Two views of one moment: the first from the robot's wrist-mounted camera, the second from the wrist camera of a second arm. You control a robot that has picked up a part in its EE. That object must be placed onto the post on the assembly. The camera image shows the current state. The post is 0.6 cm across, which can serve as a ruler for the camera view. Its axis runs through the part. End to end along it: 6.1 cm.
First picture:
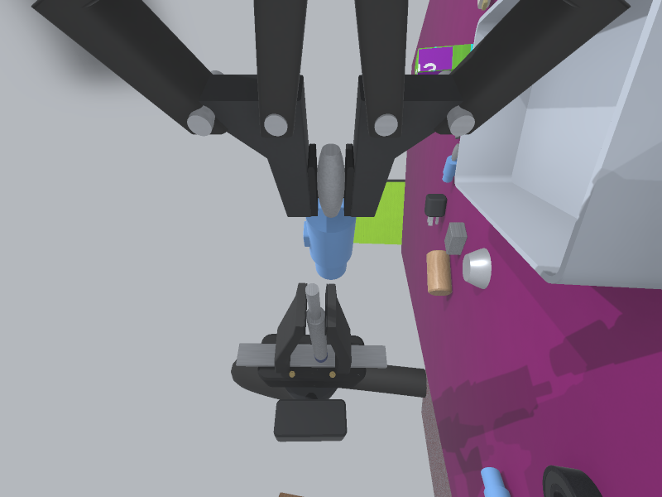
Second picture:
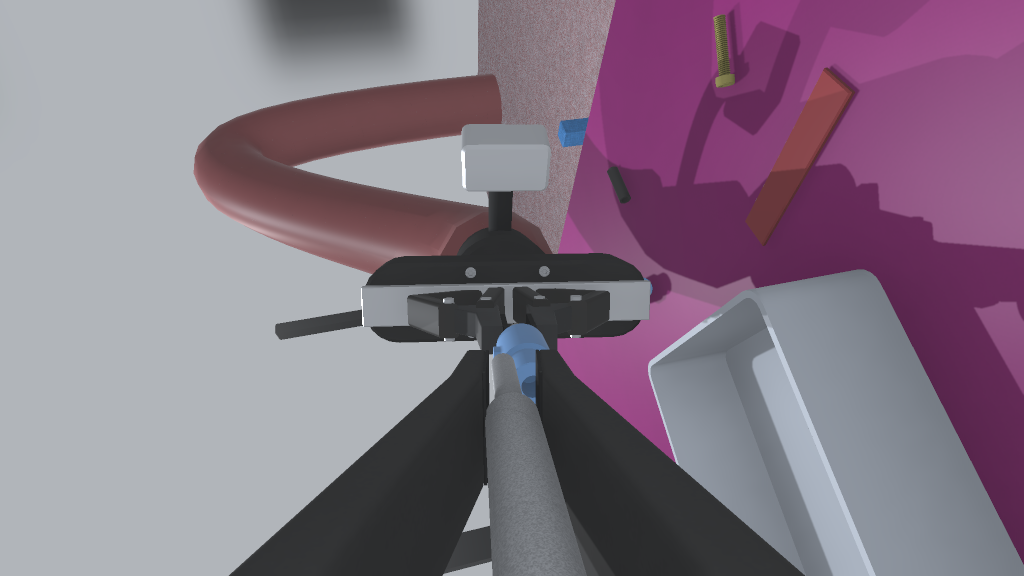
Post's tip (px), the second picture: (502, 364)
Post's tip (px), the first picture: (312, 289)

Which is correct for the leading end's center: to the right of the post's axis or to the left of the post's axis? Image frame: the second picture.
Right
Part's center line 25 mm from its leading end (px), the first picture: (331, 232)
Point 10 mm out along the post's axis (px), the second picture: (501, 353)
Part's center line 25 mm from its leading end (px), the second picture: (524, 358)
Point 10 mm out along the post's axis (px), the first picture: (310, 279)

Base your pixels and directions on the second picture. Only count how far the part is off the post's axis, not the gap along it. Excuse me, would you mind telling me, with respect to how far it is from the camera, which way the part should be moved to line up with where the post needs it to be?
Nearer the camera

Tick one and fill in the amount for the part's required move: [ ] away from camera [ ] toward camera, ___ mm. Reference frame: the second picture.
Toward camera, 10.1 mm
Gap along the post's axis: 5.8 mm
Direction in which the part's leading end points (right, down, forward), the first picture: [0.00, 0.54, 0.84]
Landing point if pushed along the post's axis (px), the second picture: (535, 394)
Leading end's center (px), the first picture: (331, 266)
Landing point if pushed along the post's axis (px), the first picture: (331, 272)
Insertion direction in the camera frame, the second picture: [0.07, 0.16, -0.98]
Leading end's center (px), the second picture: (532, 386)
